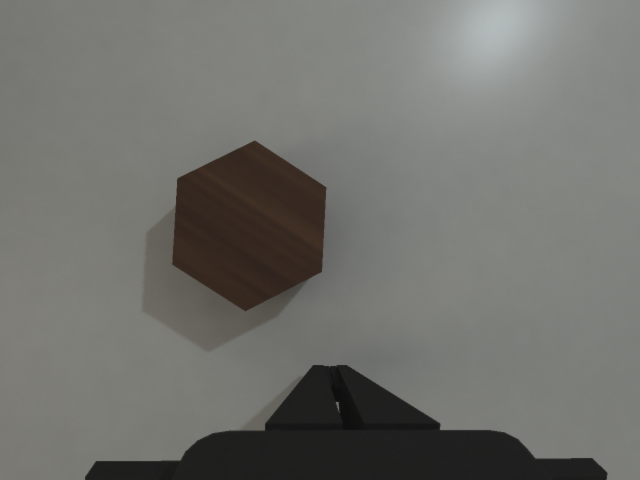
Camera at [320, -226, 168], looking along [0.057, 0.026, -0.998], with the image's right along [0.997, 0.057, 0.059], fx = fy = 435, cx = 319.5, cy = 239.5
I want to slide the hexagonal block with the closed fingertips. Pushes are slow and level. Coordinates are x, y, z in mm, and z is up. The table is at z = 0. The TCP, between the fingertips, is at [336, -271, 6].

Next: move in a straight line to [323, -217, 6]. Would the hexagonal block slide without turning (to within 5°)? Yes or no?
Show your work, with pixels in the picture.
The push goes from [329, 372] to [305, 226].
In the picture, it goes mostly up.
The center of mass is at [253, 227].
The push's line passes right of the center of mass.
Pushing up, right of the center of mass, turns it counterclockwise.
Answer: No

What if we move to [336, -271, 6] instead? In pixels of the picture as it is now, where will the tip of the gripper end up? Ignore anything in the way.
[329, 373]

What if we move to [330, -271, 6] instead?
[313, 372]
